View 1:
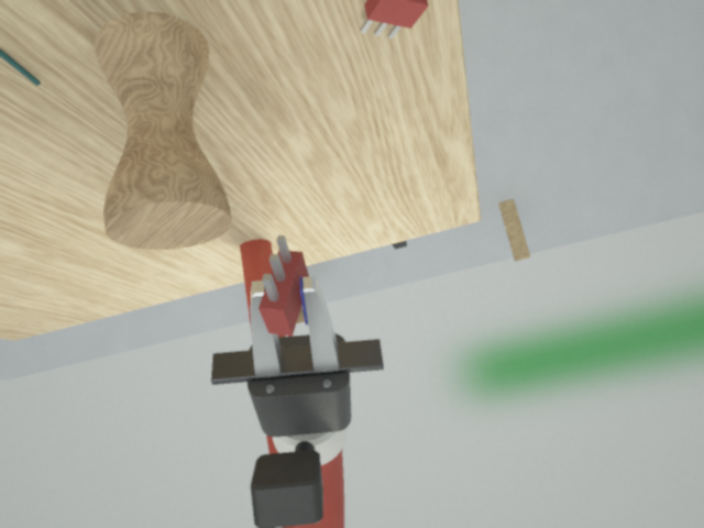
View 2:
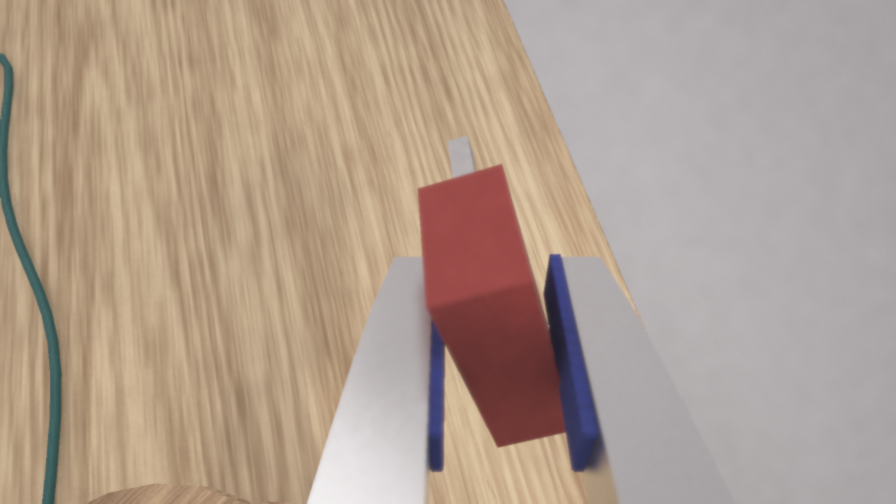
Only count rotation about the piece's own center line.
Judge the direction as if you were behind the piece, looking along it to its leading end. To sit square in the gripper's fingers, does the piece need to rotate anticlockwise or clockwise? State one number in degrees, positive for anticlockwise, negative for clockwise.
-16.5
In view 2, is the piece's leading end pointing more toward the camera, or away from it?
away
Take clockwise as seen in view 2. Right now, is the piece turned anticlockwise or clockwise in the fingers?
anticlockwise
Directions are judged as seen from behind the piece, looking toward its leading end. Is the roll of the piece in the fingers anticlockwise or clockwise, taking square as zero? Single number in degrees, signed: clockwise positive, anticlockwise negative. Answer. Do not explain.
-16.5
